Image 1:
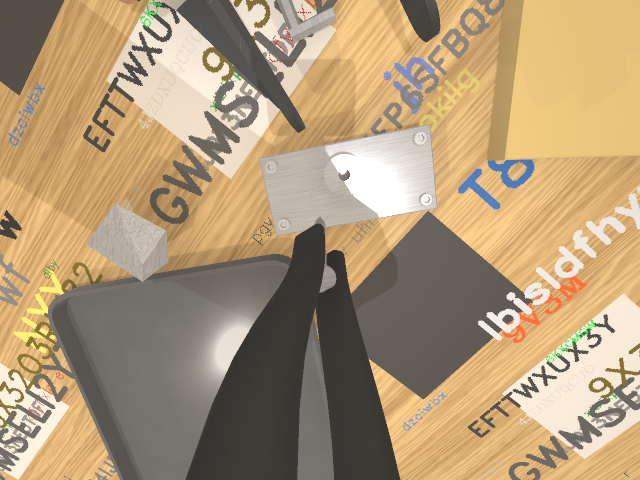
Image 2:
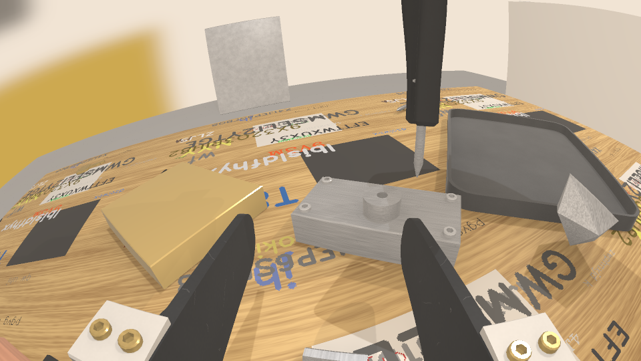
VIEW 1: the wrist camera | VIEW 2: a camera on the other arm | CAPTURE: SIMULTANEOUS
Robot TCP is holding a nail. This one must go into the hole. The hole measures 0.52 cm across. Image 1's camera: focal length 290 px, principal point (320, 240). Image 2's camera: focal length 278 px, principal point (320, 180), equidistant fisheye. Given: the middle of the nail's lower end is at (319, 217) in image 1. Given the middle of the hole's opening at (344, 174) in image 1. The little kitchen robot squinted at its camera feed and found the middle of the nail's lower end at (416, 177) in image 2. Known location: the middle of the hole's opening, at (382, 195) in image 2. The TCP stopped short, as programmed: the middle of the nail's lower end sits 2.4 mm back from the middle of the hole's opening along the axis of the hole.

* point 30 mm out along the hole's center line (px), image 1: (347, 177)
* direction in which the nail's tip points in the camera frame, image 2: [-0.01, 0.96, 0.28]
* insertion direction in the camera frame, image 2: [0.09, 0.87, 0.49]
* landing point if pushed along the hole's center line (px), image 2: (416, 181)
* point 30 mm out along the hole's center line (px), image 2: (382, 134)
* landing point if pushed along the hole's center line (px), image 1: (320, 216)
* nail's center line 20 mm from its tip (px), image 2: (420, 137)
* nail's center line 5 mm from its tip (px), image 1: (319, 221)
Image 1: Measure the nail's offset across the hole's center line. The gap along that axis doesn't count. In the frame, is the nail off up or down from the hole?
down
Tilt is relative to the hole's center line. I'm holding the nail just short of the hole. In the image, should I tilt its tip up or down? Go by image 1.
Down
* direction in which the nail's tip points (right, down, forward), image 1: [0.00, -0.48, 0.88]
